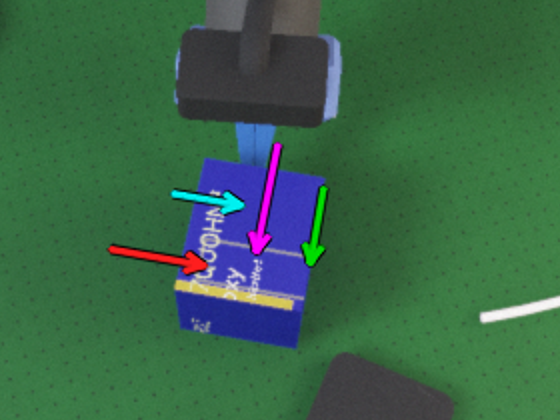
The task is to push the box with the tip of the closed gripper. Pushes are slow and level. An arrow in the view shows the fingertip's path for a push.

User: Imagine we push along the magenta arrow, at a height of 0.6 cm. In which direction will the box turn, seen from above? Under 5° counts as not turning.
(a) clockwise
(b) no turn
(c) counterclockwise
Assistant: b
